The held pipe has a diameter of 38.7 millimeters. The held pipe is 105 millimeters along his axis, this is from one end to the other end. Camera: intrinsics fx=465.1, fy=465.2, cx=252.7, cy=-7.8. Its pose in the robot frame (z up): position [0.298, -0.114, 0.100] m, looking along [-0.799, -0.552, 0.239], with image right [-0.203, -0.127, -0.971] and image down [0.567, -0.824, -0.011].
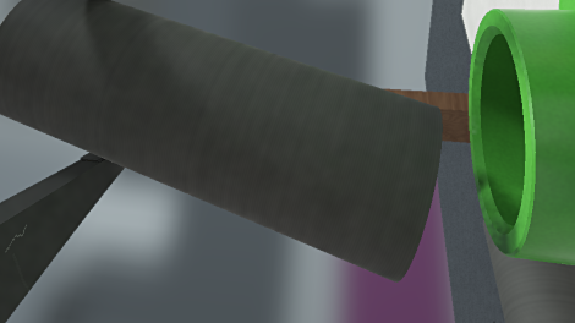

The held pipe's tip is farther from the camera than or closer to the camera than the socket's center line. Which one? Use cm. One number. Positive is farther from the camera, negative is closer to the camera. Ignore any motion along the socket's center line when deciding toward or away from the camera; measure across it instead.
0.6

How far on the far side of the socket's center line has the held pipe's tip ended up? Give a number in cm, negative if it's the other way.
0.6

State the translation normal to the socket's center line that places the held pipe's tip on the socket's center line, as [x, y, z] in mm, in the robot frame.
[-8.3, 14.0, 0.0]

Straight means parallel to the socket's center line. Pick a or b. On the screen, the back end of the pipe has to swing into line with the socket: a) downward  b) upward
a

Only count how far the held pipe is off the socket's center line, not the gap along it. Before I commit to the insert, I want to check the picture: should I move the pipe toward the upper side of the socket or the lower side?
Move it toward the upper side in the picture.

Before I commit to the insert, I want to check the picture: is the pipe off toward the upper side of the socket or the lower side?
It's off toward the lower side in the picture.

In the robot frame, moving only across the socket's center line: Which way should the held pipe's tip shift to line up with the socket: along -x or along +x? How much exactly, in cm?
-x, 0.8 cm

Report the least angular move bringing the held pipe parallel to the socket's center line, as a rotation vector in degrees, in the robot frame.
[12, 9, 0]

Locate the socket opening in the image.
(492, 124)

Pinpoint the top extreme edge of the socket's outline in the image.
(486, 36)

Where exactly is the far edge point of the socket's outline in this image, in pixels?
(473, 128)

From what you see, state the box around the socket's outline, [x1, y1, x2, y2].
[472, 33, 521, 223]

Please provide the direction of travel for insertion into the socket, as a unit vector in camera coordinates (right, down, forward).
[0.97, 0.01, -0.24]

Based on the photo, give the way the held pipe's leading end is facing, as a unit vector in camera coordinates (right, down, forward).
[0.93, 0.28, -0.24]

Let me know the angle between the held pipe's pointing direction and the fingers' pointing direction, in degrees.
90°

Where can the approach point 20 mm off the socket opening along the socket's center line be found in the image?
(396, 117)

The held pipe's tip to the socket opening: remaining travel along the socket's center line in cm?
1.6 cm

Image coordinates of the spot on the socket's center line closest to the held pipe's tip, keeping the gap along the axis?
(416, 118)

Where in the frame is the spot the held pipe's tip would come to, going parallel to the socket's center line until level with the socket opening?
(490, 197)
